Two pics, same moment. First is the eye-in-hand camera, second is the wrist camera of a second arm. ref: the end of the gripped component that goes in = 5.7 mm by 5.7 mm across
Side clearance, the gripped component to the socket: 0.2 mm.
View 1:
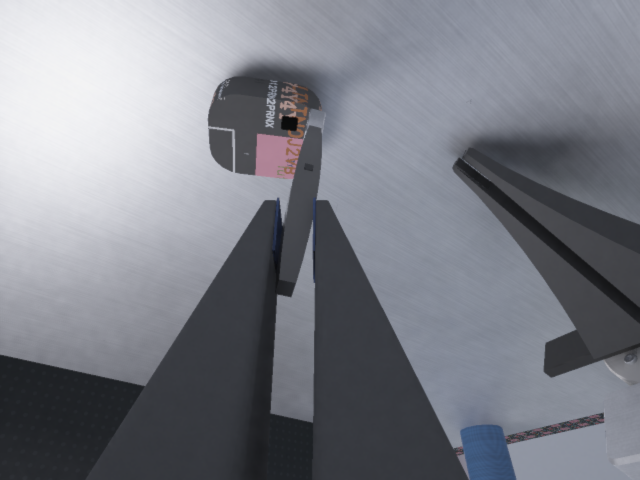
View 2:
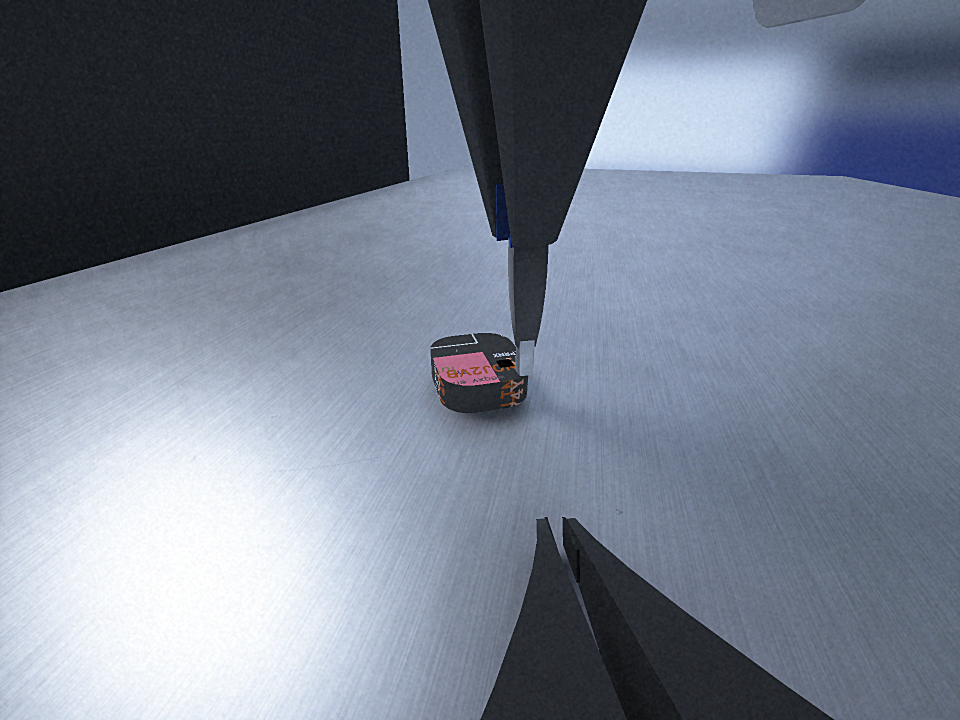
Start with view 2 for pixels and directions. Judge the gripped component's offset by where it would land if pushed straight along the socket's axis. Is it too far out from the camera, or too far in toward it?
Too far in toward the camera, 7.0 mm.

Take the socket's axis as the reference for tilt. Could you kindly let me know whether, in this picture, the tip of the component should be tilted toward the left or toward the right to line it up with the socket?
The tip should be tilted toward the left.

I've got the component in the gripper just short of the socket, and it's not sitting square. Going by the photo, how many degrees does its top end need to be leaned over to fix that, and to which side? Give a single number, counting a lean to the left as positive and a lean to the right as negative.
-2.0°

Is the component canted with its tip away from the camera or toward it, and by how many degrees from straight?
Tip toward the camera, 5.5°

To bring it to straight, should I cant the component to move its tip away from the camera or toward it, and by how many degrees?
Tip away from the camera, 5.5°

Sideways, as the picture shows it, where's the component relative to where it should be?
Too far right

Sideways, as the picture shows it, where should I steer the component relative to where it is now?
Further left

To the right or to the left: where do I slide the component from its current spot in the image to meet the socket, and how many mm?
To the left, 7.6 mm

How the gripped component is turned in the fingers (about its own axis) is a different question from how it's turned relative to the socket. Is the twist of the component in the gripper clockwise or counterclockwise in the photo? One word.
clockwise

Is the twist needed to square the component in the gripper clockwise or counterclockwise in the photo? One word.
counterclockwise
